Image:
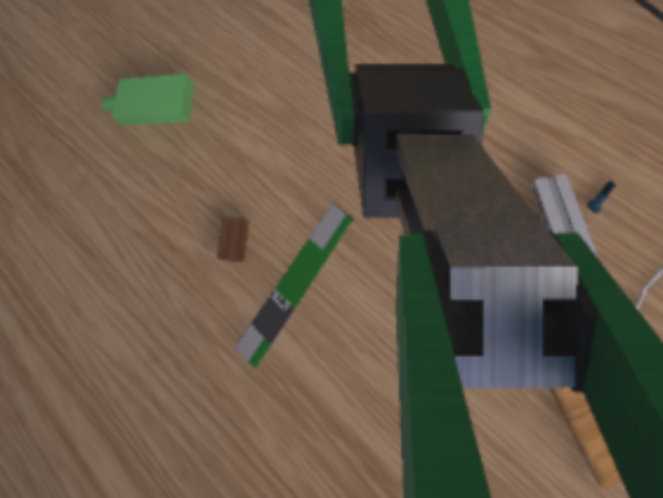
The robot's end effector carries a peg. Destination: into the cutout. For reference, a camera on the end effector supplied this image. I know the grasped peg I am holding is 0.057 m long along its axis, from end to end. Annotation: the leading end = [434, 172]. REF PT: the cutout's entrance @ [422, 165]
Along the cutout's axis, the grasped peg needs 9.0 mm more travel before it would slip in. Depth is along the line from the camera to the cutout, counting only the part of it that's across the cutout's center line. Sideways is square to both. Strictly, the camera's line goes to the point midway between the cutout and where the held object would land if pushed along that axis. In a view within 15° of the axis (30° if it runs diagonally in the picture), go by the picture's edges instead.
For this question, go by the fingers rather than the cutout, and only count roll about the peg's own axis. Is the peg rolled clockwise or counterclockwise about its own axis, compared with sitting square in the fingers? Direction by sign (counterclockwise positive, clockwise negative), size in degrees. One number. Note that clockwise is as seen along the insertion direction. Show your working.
Across its leading end, its midline runs from [396, 172] to [472, 171]
Square in the fingers, that would run from [396, 172] to [472, 171]
So it's rolled about 0°
Answer: 0

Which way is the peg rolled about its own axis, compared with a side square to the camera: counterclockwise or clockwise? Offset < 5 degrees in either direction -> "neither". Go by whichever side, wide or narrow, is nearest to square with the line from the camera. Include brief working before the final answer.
Across its leading end, its midline runs from [396, 172] to [472, 171]
Square to the camera, that would run from [400, 188] to [468, 155]
So it's rolled about 26° clockwise
Answer: Clockwise

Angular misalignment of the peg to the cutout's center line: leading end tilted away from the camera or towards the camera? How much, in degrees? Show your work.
If it were straight, the peg would be seen about 34° from end-on
It's seen about 27° from end-on
Its back end leans 34 - 27 = 7° towards the camera, so its leading end points away from the camera
Answer: Away, 7 degrees

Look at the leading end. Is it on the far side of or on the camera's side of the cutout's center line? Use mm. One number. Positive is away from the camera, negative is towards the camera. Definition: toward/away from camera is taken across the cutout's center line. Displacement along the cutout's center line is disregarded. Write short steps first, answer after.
Leading end at [434, 172], cutout at [422, 165]
Gap along the axis ≈ 9.0 mm
Pushed straight in, it lands at [427, 154]
Its miss has a component of 9.7 px towards the camera
Scale that way ≈ 3.18 px/mm
Offset = 9.7 / 3.18 = 3.1 mm
Answer: -3.1

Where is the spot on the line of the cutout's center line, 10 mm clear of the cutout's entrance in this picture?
[430, 186]

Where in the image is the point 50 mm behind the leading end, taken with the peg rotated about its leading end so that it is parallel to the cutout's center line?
[497, 333]
